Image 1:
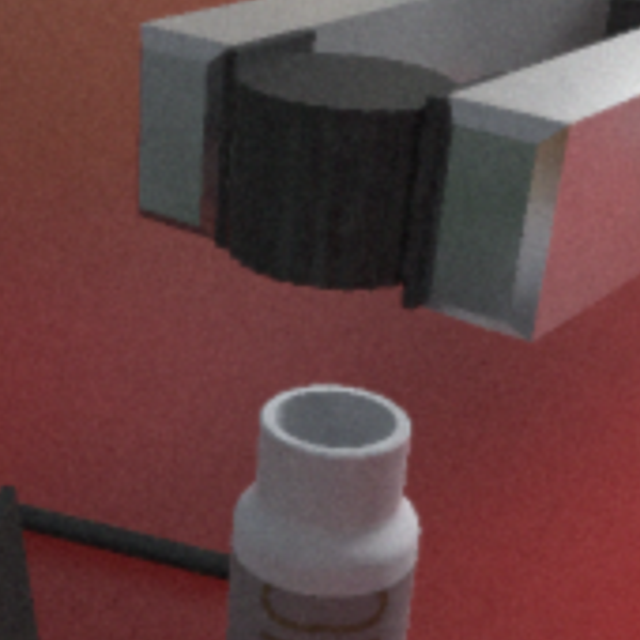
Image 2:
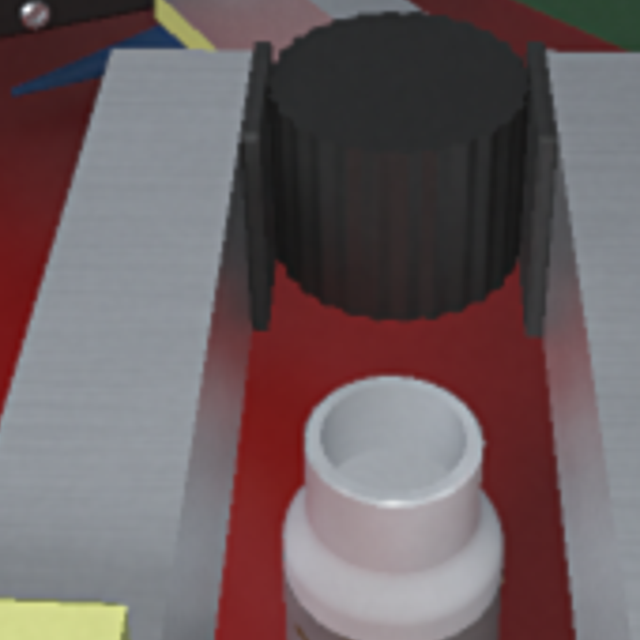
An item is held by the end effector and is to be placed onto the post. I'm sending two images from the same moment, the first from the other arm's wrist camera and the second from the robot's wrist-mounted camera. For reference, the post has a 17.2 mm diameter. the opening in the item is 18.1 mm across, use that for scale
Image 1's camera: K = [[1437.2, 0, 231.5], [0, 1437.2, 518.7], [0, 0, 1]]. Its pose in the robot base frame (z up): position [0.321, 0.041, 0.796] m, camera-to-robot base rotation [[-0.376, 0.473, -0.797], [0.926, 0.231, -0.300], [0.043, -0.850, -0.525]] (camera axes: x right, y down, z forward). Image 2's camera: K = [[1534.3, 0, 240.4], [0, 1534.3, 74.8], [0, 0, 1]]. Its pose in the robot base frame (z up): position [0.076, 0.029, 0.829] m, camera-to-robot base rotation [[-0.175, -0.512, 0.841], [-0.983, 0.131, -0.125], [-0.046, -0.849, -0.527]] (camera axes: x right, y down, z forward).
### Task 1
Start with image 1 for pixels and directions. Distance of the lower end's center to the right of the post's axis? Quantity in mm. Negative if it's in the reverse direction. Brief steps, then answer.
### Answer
Lower end at (330, 251), post at (335, 418)
Gap along the axis ≈ 21.1 mm
Pushed straight on, it lands at (316, 429)
Its miss has a component of 18.2 px to the left
Scale that way ≈ 8.84 px/mm
Offset = 18.2 / 8.84 = 2.1 mm
Final answer: -2.1
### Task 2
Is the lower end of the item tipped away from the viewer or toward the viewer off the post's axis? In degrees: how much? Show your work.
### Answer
If it were straight, the item would be seen about 69° from end-on
It's seen about 70° from end-on
Its top leans 70 - 69 = 1° away from the viewer, so its lower end points toward the viewer
Final answer: toward, 1°
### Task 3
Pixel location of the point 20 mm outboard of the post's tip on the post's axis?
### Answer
(350, 252)
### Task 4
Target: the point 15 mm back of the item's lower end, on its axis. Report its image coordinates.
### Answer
(344, 107)
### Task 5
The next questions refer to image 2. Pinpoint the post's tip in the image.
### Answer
(393, 436)
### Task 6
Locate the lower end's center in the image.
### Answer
(396, 239)
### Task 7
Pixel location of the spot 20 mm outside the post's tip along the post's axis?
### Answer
(394, 274)
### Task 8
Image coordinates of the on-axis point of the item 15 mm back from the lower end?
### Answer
(397, 104)
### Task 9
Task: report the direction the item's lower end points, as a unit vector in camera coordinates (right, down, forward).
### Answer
[0.05, 0.84, 0.54]
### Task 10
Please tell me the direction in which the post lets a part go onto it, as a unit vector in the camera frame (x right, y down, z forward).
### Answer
[0.05, 0.85, 0.53]
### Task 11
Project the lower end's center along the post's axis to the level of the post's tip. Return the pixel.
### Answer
(395, 409)
